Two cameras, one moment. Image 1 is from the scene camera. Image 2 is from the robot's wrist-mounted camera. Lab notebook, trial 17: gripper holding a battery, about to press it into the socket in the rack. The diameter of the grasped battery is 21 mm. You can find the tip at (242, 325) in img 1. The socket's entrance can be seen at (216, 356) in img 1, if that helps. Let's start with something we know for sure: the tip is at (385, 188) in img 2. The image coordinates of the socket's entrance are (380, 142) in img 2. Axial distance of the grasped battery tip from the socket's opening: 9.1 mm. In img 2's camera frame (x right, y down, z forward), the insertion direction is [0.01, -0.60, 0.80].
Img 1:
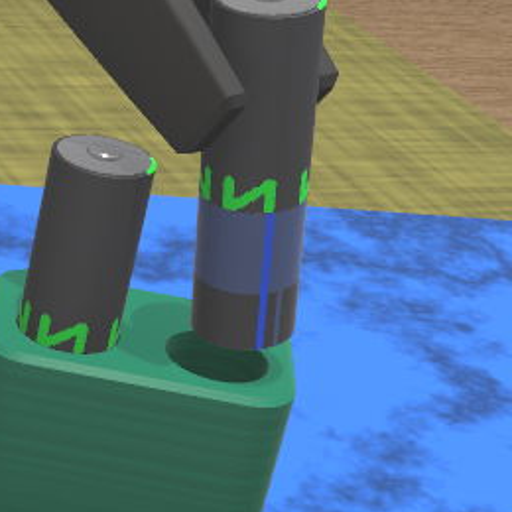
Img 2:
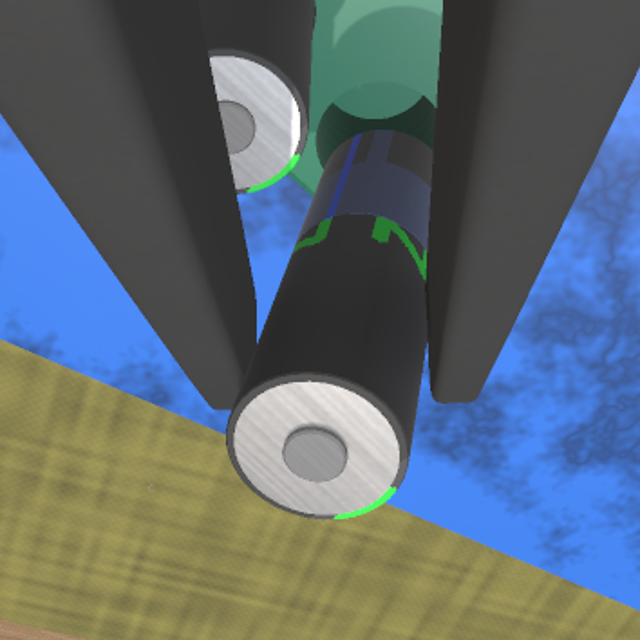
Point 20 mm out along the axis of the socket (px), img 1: (238, 270)
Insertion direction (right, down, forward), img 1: [-0.14, 0.86, 0.49]
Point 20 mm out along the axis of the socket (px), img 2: (384, 202)
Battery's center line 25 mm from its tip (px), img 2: (366, 261)
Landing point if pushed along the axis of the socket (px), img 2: (383, 162)
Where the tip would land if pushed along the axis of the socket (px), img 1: (232, 364)
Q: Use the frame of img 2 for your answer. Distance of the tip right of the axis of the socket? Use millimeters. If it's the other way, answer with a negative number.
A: 0.2
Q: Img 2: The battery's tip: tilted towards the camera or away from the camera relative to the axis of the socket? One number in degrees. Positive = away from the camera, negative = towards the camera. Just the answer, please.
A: 5.2
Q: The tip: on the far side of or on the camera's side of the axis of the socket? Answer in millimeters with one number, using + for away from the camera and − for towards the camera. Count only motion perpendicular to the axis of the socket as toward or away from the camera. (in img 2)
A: 3.8
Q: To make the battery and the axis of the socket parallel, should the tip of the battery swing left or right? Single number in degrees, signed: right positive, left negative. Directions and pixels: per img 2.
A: -8.1
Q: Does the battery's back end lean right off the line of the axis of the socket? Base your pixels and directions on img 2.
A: No
